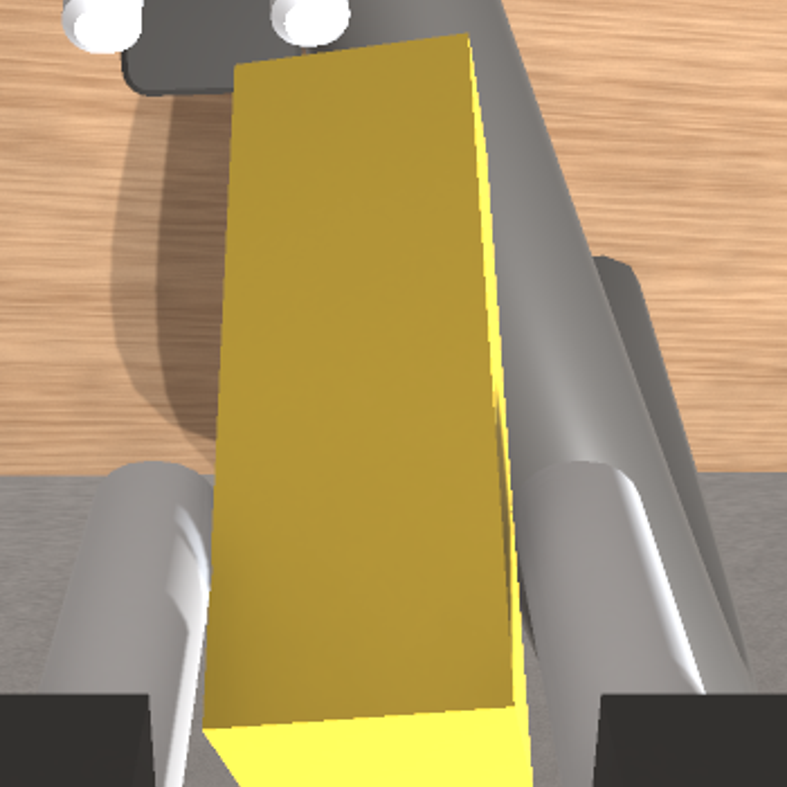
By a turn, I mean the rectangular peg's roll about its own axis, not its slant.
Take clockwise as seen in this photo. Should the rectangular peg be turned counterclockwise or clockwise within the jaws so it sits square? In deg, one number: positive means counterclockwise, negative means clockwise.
-10

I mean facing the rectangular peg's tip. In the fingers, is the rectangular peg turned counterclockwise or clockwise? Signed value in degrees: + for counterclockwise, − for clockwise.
-10

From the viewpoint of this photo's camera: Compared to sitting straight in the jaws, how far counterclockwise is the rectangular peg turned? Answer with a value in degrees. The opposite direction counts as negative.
10
